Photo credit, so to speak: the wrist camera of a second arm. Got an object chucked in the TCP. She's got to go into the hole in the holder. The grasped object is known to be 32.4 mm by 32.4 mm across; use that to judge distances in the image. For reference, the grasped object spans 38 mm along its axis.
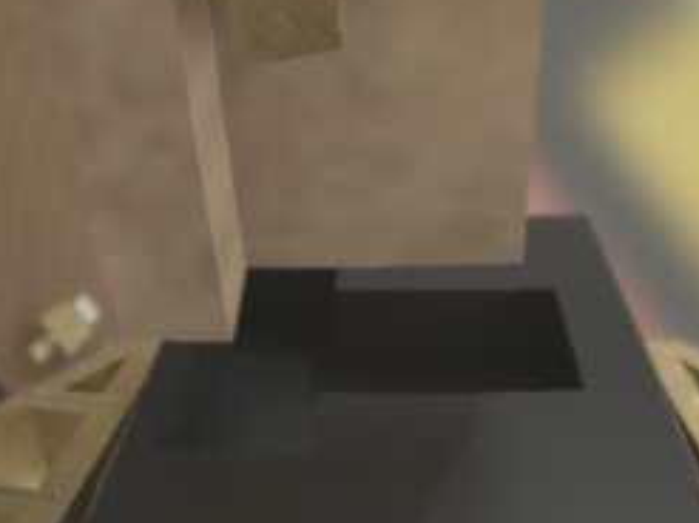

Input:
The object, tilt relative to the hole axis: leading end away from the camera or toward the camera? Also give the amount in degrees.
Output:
away, 13.7 degrees
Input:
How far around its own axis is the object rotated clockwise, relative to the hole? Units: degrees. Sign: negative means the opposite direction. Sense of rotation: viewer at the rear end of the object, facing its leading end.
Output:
-0.7
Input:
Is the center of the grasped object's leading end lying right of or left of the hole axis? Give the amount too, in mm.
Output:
left, 4.2 mm
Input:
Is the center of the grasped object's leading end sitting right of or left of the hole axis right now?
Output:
left
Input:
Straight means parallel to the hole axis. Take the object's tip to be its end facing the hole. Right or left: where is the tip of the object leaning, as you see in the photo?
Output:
right
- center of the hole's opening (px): (383, 336)
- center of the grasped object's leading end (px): (335, 213)
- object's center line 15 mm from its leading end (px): (326, 69)
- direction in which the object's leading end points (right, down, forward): [0.02, 0.87, 0.50]
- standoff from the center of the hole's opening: 13.3 mm
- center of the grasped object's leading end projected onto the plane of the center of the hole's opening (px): (339, 336)
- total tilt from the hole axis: 13.8 degrees
